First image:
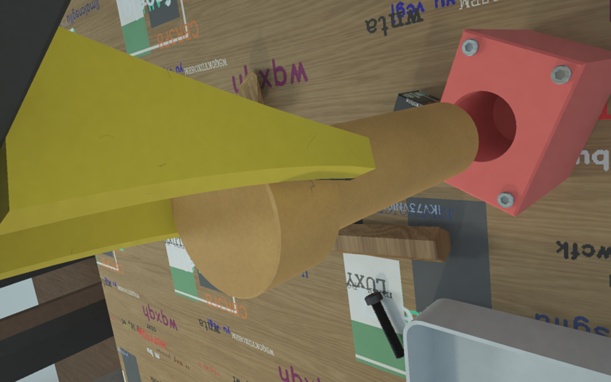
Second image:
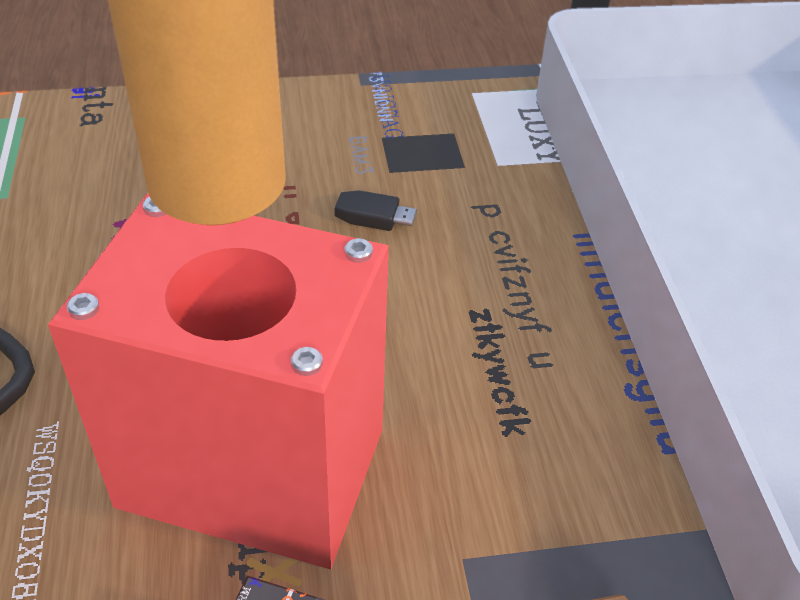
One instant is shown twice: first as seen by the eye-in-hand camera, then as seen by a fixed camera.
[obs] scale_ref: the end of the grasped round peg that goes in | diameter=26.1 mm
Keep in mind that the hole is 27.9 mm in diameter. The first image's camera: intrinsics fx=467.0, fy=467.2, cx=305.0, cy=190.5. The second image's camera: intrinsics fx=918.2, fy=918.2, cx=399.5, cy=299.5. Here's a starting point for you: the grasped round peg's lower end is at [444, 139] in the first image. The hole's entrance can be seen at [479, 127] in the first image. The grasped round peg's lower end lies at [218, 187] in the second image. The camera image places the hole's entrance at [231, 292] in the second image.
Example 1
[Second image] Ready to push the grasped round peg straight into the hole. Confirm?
Yes. It's lined up and straight, so guide it straight in.
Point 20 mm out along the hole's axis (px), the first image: [456, 134]
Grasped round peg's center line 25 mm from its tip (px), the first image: [406, 152]
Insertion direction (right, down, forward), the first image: [0.68, -0.23, 0.69]
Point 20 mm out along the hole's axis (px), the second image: [221, 221]
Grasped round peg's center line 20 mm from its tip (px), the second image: [205, 98]
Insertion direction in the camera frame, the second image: [-0.03, 0.69, 0.72]
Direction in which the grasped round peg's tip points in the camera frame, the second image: [-0.03, 0.69, 0.72]
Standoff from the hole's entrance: 28.8 mm
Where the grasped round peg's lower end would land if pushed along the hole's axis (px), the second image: [232, 292]
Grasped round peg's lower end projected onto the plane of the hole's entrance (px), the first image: [479, 127]
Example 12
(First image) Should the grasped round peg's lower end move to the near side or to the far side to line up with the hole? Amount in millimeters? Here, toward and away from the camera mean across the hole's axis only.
0.2 mm to the near side
